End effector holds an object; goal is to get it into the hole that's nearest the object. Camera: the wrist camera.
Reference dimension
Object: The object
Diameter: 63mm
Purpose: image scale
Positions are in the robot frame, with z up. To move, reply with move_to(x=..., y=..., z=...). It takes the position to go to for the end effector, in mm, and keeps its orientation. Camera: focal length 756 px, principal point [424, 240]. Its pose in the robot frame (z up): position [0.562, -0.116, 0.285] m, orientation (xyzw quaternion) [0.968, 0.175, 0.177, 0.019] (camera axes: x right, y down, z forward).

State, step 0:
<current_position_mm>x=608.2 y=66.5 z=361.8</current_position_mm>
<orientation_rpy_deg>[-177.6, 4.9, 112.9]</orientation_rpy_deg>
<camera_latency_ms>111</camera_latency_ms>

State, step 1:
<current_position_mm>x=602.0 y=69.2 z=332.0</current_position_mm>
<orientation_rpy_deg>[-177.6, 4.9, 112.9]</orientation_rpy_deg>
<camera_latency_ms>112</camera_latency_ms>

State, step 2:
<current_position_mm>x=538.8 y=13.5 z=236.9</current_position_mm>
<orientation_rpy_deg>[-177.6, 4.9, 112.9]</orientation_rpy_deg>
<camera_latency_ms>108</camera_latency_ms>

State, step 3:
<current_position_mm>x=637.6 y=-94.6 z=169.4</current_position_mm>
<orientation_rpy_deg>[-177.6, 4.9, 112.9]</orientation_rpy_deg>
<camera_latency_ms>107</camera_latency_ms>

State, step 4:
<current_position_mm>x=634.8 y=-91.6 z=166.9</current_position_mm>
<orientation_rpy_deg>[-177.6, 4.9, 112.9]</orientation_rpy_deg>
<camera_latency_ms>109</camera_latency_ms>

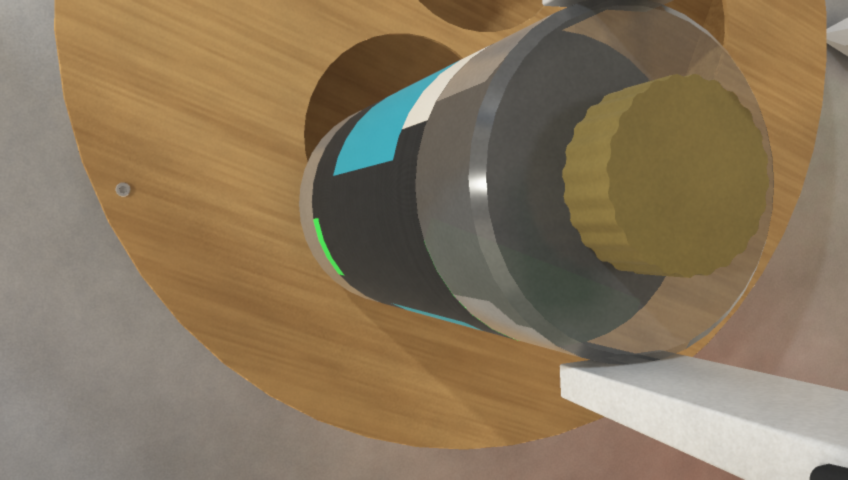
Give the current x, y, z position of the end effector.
x=634.8 y=-91.6 z=166.9
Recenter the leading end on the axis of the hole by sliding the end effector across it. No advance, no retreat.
move_to(x=632.3, y=-69.1, z=166.9)
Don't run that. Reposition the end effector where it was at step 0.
move_to(x=608.2, y=66.5, z=361.8)
